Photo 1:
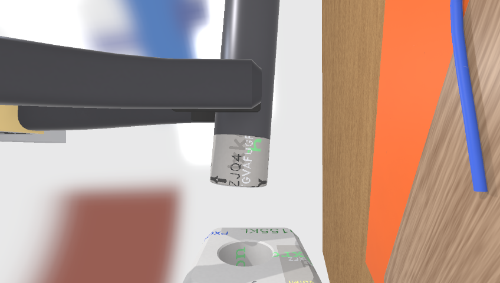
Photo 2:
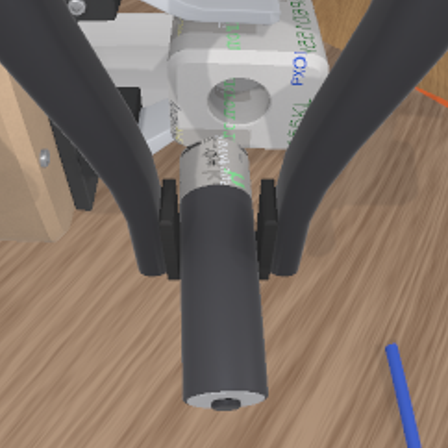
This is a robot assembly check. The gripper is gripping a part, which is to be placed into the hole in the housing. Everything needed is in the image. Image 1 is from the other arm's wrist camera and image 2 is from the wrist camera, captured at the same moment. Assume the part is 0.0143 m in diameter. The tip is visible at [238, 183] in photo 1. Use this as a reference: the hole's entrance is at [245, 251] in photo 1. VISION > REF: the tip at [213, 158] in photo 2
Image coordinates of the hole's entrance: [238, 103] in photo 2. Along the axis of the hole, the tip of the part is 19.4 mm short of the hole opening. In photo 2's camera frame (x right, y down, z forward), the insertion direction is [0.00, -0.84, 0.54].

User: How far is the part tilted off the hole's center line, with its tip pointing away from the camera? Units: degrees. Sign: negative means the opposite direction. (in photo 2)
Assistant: -4
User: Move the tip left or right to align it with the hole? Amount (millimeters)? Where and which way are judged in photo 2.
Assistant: right, 6 mm
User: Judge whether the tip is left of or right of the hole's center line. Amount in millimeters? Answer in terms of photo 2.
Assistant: left, 6 mm
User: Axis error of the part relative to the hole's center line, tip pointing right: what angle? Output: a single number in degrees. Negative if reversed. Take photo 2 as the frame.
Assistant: -2
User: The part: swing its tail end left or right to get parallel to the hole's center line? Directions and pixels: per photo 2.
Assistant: left
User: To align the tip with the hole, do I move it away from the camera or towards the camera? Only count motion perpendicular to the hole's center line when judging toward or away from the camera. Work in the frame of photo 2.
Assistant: away
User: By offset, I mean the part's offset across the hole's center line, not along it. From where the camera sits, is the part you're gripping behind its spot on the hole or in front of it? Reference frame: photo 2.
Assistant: In front
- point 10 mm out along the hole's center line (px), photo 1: [245, 214]
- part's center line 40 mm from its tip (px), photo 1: [250, 30]
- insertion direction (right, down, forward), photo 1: [0.00, 1.00, -0.02]
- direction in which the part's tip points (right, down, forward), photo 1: [-0.07, 1.00, -0.06]
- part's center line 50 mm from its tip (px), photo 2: [225, 401]
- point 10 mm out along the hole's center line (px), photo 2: [239, 133]
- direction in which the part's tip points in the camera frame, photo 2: [-0.04, -0.88, 0.48]
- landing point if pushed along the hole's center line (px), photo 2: [214, 97]
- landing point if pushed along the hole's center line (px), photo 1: [238, 262]
